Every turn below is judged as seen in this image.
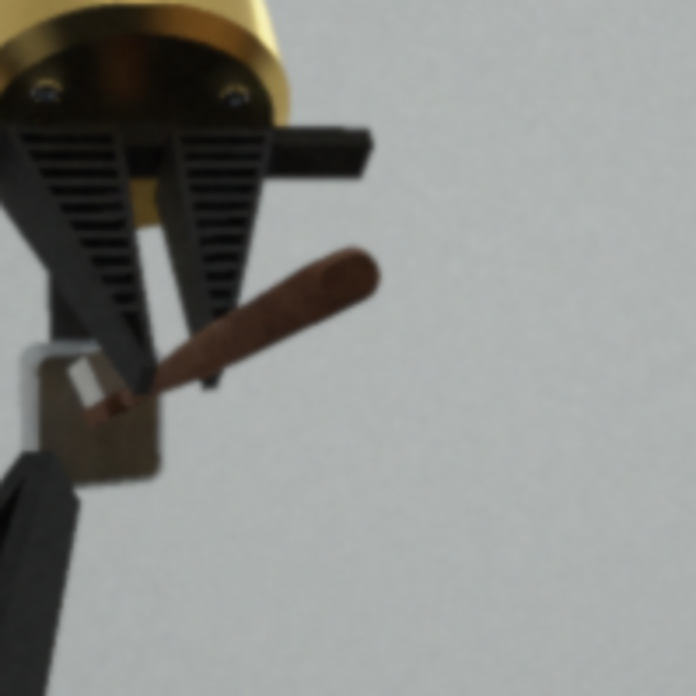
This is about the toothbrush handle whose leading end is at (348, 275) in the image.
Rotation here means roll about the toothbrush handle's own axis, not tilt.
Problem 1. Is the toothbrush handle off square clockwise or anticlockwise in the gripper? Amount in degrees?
21° anticlockwise
